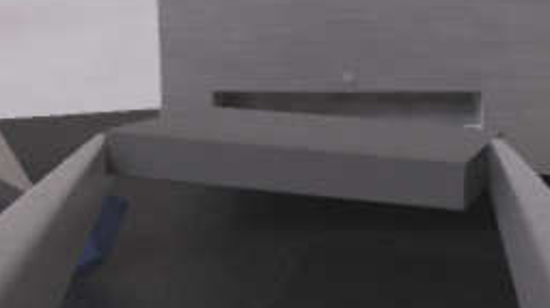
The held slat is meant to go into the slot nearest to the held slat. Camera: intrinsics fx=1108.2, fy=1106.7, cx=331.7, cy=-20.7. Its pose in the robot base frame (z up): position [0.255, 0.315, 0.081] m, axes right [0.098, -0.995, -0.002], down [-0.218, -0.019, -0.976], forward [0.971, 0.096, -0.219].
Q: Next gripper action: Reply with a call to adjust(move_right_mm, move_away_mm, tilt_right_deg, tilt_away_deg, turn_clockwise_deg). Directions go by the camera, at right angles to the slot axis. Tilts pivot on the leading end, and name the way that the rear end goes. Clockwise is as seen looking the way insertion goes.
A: adjust(0.0, 6.6, 15, 14, -1)

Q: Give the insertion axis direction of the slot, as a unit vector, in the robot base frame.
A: [1.00, 0.09, 0.00]

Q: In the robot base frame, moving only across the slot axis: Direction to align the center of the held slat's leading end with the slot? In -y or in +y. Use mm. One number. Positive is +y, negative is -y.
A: -0.1

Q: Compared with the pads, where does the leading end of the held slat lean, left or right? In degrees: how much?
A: 15.8 deg right

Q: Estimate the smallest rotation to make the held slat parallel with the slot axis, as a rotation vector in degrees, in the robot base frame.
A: [1, -13, 16]

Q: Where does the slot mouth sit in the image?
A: (347, 109)

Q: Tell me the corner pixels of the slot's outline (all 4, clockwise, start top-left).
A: (213, 92), (482, 92), (481, 126), (214, 126)

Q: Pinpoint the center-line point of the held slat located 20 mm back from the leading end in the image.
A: (315, 150)

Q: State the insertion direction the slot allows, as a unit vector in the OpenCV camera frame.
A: [0.01, -0.22, 0.98]

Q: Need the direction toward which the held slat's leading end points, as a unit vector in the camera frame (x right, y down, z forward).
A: [0.28, 0.02, 0.96]

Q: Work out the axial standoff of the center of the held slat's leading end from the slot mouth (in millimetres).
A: 33.1

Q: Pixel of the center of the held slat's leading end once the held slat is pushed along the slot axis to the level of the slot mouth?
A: (347, 79)
